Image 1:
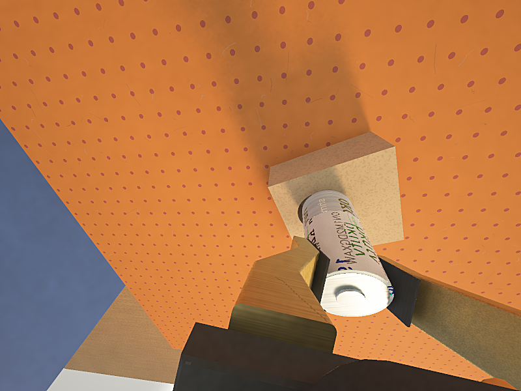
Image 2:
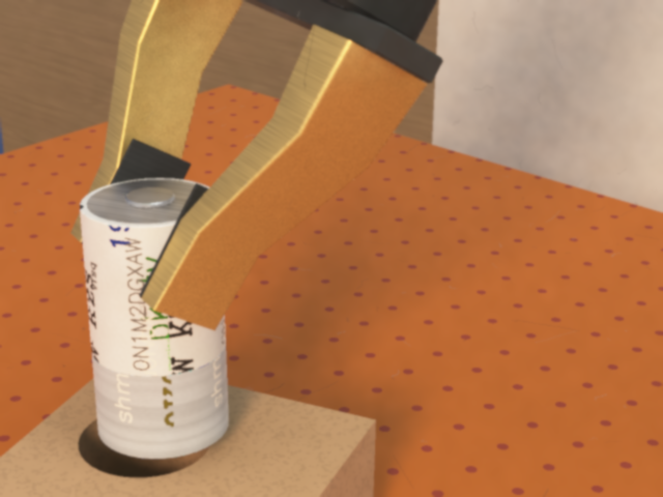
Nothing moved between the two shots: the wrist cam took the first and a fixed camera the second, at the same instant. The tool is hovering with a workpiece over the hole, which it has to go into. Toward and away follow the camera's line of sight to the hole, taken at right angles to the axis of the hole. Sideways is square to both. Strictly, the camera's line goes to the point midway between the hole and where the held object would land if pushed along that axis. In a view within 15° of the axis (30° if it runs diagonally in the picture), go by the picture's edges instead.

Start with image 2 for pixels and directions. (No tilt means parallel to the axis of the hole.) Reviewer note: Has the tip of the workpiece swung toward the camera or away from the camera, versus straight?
The tip has swung 2.2° toward the camera.
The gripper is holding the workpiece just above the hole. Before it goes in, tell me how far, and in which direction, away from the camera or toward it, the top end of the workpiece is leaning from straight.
2.2 degrees, away from the camera
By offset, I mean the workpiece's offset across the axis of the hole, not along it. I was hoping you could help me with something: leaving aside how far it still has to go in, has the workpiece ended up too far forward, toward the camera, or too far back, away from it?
back
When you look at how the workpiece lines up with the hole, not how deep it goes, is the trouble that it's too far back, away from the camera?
Yes
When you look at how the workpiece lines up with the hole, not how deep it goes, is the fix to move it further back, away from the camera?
No
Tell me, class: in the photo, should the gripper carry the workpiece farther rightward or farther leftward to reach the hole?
It should carry it farther leftward.
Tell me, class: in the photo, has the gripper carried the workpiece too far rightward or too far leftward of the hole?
It has carried it too far rightward.
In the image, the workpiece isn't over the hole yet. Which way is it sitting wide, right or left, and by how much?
Right, 5 mm
